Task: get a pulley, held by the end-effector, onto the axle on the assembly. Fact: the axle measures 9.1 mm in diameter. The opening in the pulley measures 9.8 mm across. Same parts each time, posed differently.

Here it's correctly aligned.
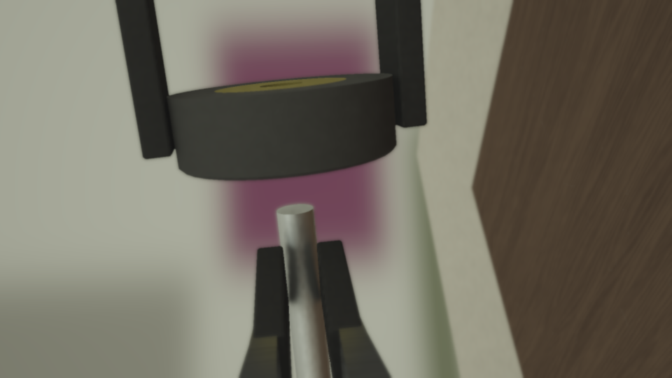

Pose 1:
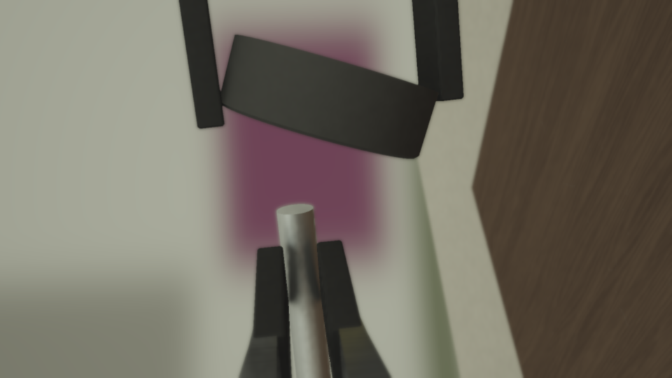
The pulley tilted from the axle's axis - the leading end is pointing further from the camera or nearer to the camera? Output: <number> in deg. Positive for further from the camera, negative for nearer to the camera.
-3
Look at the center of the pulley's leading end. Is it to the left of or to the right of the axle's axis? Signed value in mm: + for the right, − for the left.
+8
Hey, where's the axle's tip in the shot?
(294, 209)
